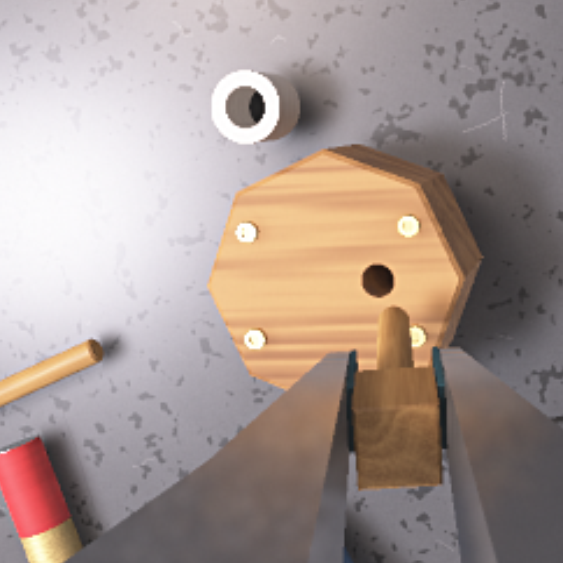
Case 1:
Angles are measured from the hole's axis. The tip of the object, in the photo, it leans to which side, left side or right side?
left

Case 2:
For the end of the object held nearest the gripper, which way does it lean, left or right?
right

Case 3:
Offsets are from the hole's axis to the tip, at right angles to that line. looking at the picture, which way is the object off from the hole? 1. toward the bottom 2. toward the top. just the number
1

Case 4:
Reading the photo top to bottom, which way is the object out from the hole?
Toward the bottom

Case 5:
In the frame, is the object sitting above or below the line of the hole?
Below

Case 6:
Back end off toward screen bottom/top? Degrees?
Toward screen bottom, 2°

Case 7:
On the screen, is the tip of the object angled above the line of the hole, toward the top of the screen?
Yes

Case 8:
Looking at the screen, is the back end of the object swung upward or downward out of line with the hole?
downward

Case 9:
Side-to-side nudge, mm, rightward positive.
-5.8 mm
